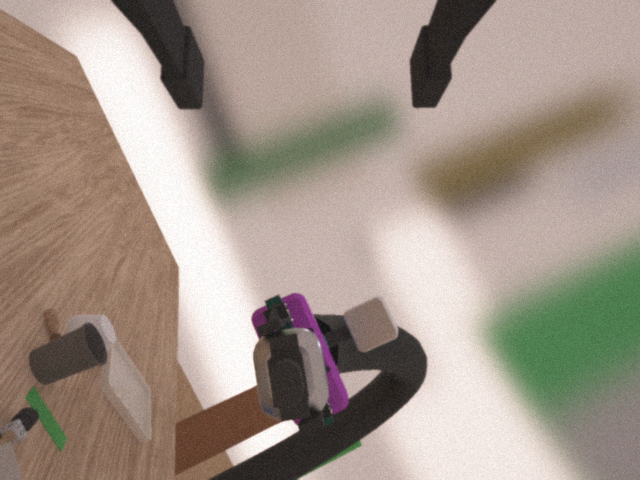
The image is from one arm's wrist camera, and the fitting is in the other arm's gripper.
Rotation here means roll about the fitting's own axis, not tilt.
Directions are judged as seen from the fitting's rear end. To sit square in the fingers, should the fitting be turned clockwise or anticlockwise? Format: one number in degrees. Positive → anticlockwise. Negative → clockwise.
-14
